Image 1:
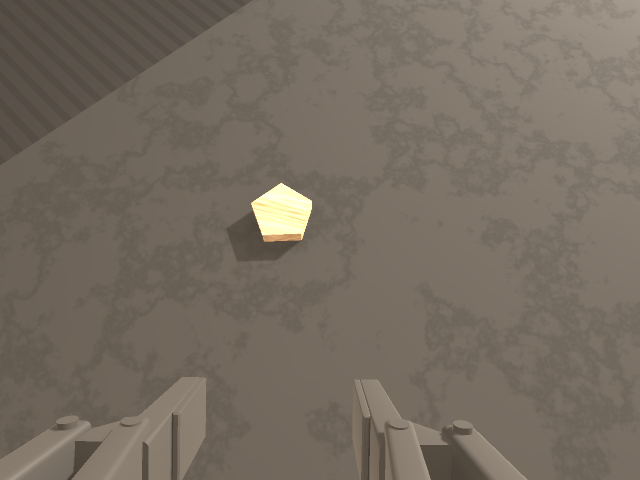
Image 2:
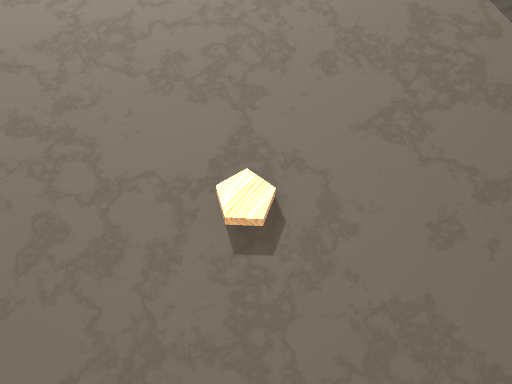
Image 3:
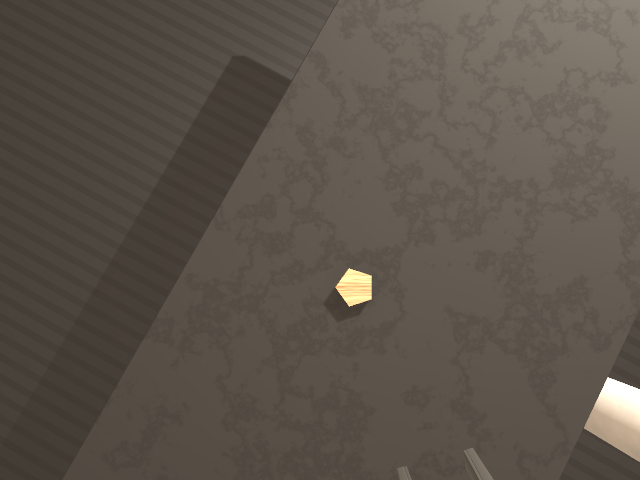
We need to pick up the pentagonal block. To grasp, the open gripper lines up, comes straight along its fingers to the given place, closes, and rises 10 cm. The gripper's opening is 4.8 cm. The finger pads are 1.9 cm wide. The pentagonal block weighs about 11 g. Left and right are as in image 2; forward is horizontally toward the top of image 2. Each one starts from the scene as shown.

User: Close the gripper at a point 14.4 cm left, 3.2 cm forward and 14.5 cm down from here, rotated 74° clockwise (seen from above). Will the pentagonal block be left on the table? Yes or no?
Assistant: Yes

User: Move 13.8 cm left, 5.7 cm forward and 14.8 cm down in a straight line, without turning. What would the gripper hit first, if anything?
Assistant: The pentagonal block

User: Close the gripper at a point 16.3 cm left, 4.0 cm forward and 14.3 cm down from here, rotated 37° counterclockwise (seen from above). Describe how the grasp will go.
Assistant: It's held firmly, and lifts cleanly.

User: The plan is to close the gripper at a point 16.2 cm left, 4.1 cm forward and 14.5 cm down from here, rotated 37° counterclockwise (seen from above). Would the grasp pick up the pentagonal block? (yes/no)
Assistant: yes

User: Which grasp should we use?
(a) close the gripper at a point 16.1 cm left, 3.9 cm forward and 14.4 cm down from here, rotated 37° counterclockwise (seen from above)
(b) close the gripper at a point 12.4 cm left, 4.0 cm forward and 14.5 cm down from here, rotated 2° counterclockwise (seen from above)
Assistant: (a)

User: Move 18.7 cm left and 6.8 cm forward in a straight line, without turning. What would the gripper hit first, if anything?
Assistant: Nothing

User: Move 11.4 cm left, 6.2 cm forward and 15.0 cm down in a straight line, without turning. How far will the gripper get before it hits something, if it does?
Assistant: About 19.1 cm
